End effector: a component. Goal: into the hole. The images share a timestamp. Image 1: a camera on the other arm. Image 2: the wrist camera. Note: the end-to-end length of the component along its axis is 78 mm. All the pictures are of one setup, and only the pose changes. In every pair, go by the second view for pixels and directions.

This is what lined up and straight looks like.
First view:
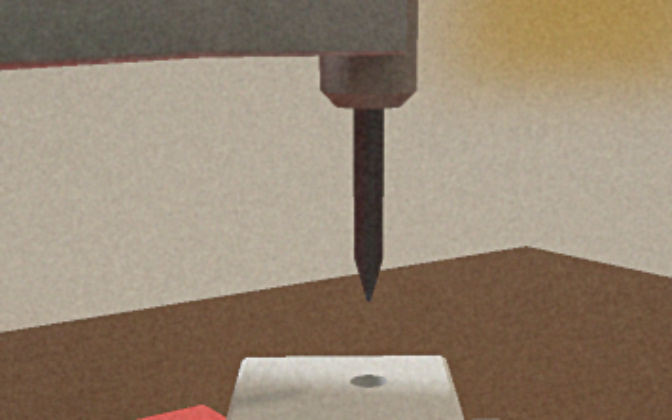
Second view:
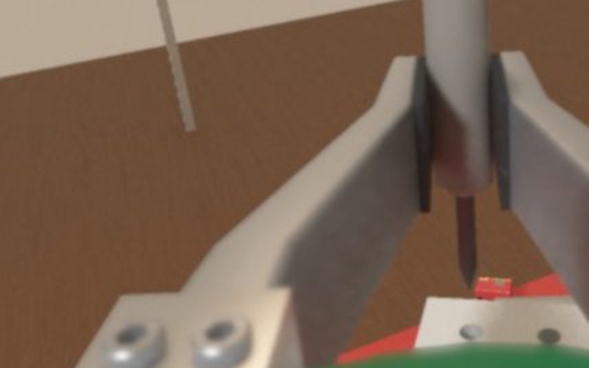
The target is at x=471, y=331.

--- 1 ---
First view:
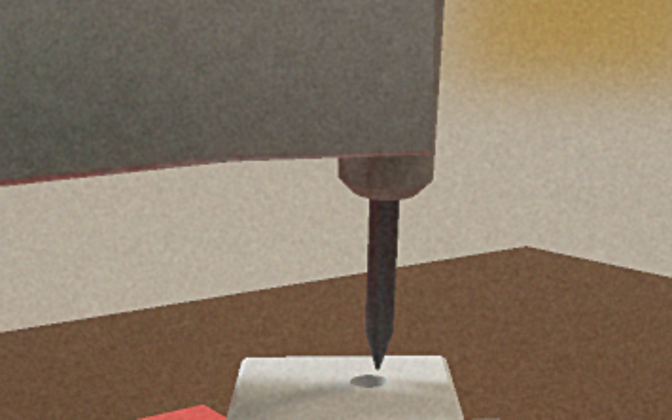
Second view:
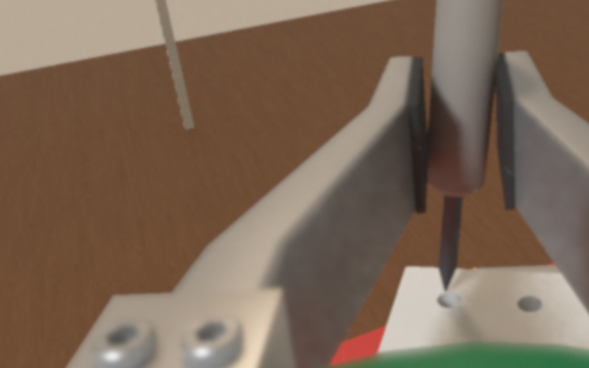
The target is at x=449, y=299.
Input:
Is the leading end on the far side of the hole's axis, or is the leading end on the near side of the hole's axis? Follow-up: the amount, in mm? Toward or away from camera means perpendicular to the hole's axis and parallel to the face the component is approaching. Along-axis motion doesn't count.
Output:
Far side, 1 mm
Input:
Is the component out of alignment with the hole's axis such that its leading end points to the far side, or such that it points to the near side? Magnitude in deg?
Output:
Near side, 1 degree
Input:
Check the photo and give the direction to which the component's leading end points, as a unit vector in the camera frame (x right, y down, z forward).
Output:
[-0.07, 0.92, 0.37]

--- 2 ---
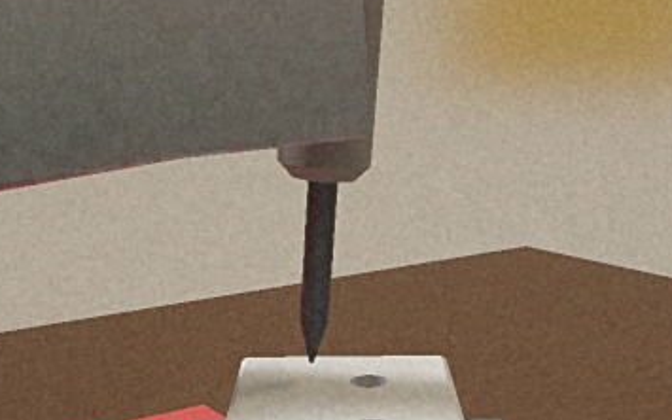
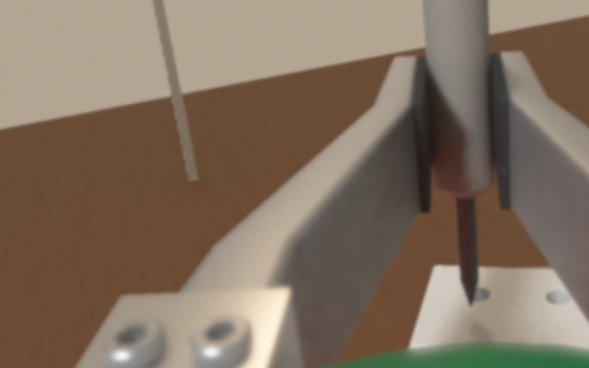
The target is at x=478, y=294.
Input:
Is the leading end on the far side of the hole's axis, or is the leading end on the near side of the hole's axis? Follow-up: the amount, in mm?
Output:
Near side, 8 mm
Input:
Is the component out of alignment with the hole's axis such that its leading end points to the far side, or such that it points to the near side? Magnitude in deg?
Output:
Near side, 5 degrees
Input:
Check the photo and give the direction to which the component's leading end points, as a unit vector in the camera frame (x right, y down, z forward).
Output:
[0.05, 0.97, 0.24]
